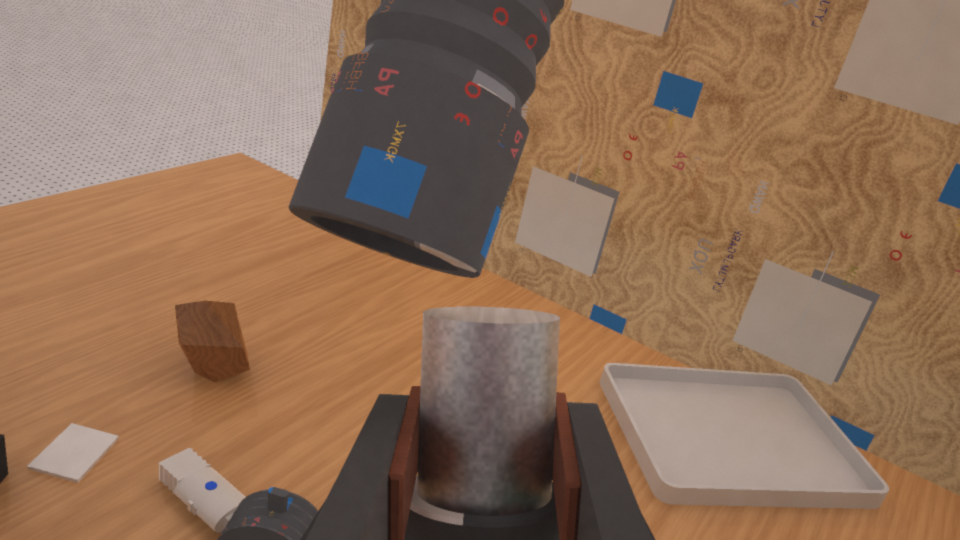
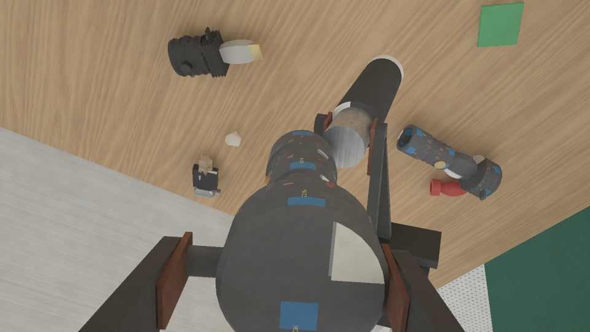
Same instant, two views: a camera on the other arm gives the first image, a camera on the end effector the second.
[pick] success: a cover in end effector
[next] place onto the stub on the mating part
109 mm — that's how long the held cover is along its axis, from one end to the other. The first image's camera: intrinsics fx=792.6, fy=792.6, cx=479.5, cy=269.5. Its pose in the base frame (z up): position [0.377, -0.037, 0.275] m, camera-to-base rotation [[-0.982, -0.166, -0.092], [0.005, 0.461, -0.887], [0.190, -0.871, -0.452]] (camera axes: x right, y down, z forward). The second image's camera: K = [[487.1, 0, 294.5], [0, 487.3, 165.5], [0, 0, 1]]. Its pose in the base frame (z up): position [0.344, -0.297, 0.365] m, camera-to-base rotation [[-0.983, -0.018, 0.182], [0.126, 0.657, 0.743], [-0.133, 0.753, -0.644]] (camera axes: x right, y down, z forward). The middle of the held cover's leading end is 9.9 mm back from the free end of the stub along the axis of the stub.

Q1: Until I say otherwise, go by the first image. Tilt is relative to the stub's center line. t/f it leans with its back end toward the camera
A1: false
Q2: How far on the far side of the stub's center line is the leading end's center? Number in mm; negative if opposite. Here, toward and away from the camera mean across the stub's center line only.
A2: -4.1
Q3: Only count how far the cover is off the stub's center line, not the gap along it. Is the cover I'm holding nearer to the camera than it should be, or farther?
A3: It's nearer than it should be.
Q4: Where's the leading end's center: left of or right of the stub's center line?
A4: left
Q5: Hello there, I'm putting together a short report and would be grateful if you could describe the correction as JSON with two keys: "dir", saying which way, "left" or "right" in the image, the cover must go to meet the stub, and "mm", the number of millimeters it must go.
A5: {"dir": "right", "mm": 15.9}
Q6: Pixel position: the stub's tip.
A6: (491, 314)
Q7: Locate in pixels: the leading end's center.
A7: (384, 244)
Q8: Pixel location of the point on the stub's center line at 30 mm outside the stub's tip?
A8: (499, 111)
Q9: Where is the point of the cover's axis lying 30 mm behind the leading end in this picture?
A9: (453, 52)
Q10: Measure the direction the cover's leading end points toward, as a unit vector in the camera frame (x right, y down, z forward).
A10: [-0.32, 0.94, -0.11]
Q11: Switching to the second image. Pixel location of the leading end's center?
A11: (301, 161)
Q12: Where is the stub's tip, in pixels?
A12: (341, 147)
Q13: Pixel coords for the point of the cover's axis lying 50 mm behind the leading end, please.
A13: (301, 200)
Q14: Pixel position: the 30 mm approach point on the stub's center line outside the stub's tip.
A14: (325, 176)
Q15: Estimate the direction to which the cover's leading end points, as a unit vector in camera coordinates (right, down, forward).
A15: [0.01, -0.28, 0.96]
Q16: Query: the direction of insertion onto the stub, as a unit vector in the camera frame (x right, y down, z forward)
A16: [0.30, -0.41, 0.86]
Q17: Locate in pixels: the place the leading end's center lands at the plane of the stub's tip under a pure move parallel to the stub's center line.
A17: (307, 152)
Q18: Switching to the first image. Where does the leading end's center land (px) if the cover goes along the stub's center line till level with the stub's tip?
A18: (382, 314)
